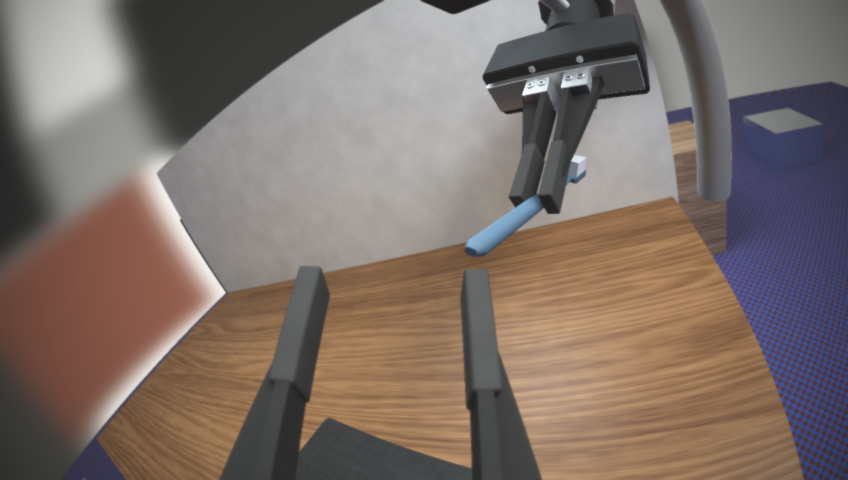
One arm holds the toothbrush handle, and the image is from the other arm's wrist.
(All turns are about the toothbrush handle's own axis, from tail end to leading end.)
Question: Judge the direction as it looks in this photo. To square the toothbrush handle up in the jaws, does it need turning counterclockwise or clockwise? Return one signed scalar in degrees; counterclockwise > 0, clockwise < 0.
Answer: +17.5
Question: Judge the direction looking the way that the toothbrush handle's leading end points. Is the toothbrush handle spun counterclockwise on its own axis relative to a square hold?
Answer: yes
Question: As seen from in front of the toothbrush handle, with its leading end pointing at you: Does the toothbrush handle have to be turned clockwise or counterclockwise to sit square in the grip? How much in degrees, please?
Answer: 17.5° counterclockwise
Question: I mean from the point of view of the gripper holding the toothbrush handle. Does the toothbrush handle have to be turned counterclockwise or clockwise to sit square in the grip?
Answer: clockwise
